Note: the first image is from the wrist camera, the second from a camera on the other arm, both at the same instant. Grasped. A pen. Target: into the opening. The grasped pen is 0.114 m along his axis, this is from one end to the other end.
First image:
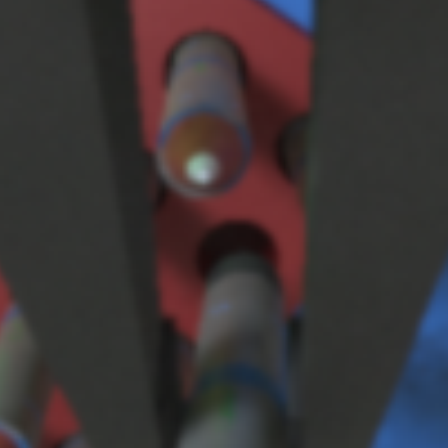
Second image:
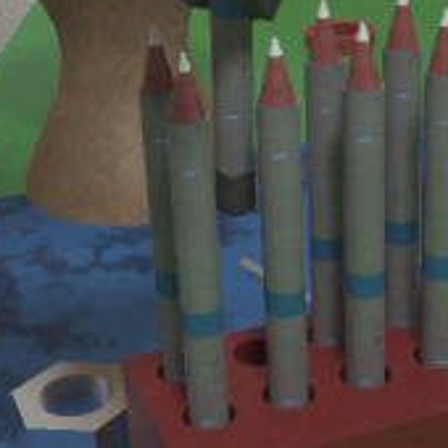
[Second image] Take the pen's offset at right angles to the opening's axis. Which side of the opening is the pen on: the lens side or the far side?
the lens side
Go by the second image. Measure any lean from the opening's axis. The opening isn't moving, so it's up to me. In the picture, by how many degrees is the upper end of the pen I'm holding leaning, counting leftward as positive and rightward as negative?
-2°
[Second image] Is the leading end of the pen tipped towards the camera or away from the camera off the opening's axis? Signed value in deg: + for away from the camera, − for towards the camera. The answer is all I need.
1
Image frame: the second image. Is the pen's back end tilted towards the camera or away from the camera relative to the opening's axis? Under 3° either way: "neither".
neither
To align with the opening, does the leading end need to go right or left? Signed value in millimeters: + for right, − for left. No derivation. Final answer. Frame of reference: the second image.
3.6
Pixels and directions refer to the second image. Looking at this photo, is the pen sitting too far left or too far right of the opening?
It's sitting too far left.
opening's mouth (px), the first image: (237,259)
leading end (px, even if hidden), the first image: (245,289)
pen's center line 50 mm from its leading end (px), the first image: (235,416)
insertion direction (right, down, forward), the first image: [-0.07, -0.37, 0.93]
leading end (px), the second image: (235,209)
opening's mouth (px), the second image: (257,352)
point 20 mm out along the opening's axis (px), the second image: (254,283)
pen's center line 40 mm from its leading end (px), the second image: (232,49)
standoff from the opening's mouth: 42.9 mm
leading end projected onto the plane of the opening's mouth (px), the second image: (243,363)
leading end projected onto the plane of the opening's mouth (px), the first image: (238,220)
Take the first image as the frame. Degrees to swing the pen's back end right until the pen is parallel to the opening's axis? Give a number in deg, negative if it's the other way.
2
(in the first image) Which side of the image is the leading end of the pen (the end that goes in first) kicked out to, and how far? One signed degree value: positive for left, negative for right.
-2°
